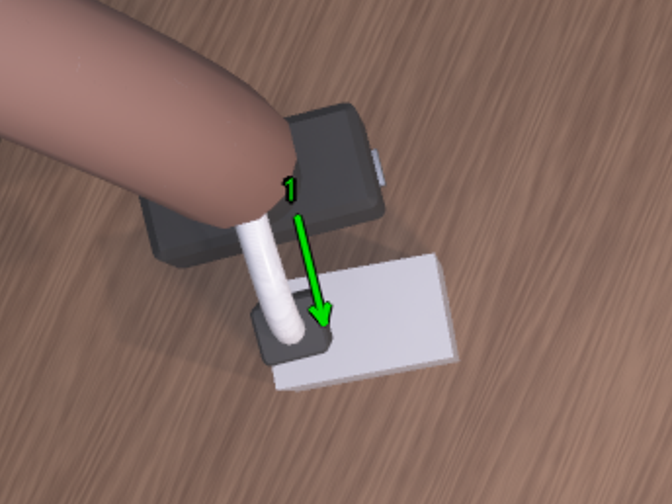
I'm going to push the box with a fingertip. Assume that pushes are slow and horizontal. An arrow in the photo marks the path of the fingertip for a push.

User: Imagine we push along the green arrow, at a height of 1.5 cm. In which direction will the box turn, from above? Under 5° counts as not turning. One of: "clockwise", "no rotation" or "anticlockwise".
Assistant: anticlockwise
